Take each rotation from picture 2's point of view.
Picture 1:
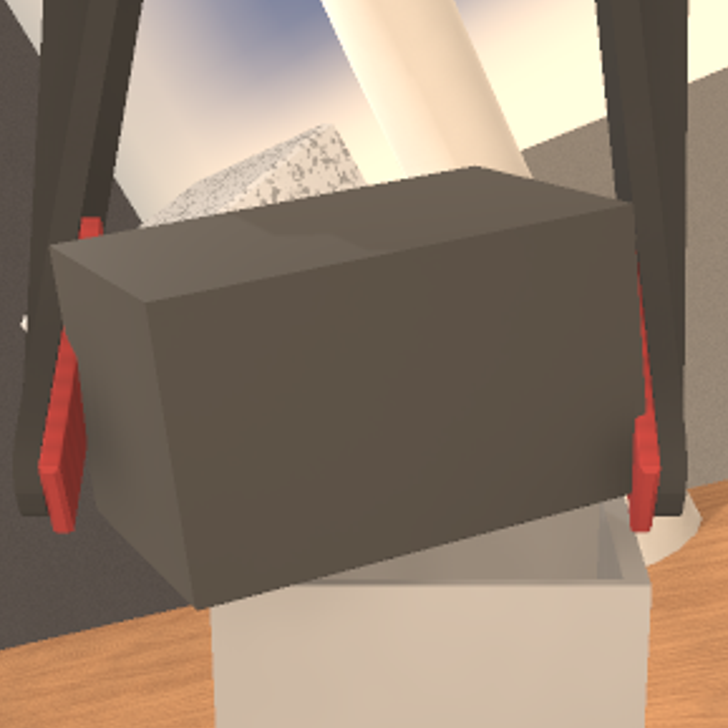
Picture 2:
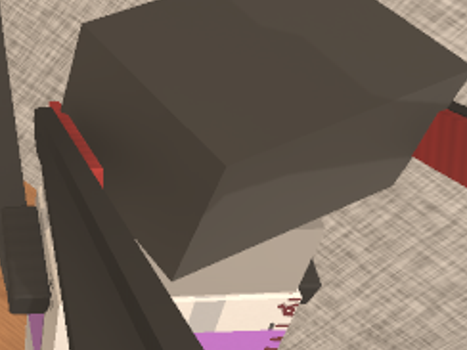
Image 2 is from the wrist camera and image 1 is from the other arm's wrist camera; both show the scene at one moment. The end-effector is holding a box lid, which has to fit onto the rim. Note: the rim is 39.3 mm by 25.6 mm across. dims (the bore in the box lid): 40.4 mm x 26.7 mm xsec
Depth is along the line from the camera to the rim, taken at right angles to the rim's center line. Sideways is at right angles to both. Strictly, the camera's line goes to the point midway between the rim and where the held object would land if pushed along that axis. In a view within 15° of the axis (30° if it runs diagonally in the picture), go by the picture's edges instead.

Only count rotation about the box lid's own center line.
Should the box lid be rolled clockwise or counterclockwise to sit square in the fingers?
clockwise
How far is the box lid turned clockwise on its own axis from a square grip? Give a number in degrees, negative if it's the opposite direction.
-25
